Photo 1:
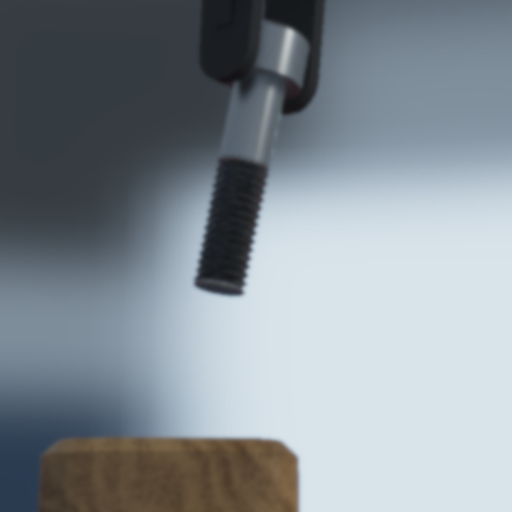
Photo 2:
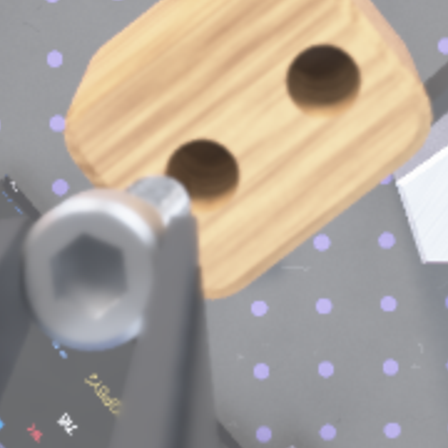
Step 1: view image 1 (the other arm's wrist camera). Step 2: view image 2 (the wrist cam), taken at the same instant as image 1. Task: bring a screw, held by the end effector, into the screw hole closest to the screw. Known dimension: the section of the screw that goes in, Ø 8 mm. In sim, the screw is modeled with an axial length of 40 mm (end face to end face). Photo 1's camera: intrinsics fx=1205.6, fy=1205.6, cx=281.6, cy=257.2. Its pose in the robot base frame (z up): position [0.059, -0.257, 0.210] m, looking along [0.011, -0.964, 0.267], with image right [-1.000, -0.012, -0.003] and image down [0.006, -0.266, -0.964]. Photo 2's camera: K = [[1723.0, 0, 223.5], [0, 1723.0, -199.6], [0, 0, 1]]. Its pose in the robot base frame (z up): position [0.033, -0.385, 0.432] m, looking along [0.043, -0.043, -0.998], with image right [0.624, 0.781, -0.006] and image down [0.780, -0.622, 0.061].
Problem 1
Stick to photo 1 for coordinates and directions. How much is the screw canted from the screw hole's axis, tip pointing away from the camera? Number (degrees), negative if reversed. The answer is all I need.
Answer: +4
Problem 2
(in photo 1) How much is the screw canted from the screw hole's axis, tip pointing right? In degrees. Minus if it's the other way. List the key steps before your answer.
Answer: Tip at (218, 290)
30 mm back along its center line: (257, 97)
If it were straight, that would be at (221, 98)
The difference has a component of 35.8 px right
At about 6.65 px/mm, that's 35.8 / 6.65 = 5.4 mm
Its back end leans asin(5.4 / 30) = 10° that way, so its tip points left
=> -10
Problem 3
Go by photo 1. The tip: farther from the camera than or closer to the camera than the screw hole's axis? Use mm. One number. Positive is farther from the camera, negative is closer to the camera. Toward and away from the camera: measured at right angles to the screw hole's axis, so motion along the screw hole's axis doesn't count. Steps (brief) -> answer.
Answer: Photo 1: tip at (218, 290), screw hole at (178, 463)
Photo 2: tip at (155, 211), screw hole at (202, 175)
Let g be the gap along the axis, d the offset away from photo 1's camera, and s the offset to the right in photo 1
s ≈ 5.3 mm
In photo 1 it looks 24.6 mm out along the axis: 0.99 g - 0.12 d = 24.6
In photo 2 it looks 4.3 mm out along the axis: 0.28 g + 0.73 d - 0.62 s = 4.3
Solving: g = 24.9 mm, d = 0.8 mm
=> +0.8
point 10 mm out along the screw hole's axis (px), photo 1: (179, 391)
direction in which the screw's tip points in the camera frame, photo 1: [-0.18, 0.96, -0.23]
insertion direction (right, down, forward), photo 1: [0.00, 0.96, -0.28]
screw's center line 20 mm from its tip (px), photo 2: (126, 239)
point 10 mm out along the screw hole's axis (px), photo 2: (199, 200)
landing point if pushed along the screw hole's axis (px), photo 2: (168, 147)
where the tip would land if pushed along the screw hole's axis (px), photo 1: (216, 464)
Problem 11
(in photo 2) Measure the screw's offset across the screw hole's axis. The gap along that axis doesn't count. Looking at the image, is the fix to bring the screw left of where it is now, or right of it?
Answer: The fix is to bring it right.
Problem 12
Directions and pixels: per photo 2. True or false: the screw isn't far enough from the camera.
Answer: True
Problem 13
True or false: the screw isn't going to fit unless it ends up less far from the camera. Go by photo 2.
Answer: False
